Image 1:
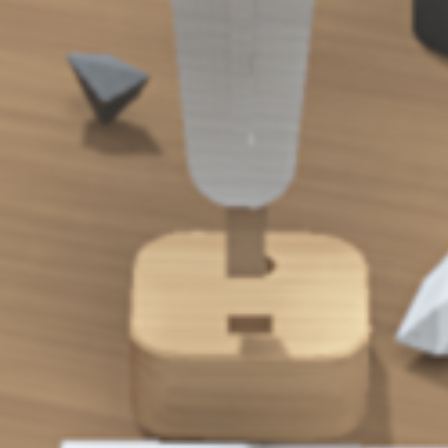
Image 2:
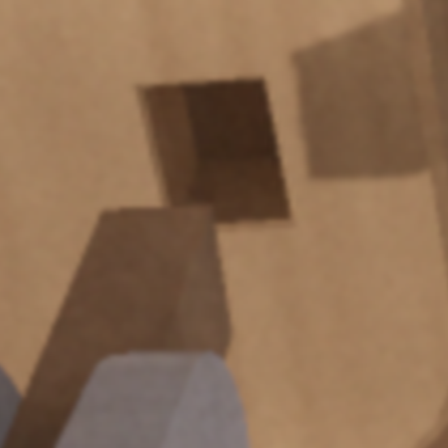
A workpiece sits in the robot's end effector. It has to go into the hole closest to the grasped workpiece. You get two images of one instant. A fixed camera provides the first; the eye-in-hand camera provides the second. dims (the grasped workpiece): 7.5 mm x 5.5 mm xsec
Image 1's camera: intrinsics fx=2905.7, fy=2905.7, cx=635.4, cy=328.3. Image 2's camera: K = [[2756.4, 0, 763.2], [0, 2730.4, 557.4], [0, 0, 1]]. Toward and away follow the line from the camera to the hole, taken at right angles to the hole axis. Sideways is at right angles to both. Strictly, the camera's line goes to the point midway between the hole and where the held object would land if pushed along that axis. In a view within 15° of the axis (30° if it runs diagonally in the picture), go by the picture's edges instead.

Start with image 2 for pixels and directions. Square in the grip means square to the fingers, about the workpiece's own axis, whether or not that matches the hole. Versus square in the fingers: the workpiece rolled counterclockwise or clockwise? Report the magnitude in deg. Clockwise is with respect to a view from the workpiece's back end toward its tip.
0°
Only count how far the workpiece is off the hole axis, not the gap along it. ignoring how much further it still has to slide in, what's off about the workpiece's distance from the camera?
it's too far
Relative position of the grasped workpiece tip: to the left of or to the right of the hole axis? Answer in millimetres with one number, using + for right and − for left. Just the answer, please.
0
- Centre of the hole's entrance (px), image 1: [250, 323]
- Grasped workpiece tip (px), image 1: [245, 270]
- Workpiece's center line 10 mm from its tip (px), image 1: [246, 225]
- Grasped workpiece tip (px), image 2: [168, 272]
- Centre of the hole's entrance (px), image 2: [218, 156]
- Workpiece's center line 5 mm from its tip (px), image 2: [151, 320]
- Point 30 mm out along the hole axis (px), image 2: [113, 445]
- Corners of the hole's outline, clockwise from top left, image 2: [141, 88], [264, 79], [292, 221], [173, 230]
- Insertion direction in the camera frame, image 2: [-0.01, -0.56, 0.83]
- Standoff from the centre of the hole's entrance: 11 mm
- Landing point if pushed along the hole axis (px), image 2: [204, 173]
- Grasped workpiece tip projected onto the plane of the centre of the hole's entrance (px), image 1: [245, 321]
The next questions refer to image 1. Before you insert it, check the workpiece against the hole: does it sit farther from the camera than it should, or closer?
Farther
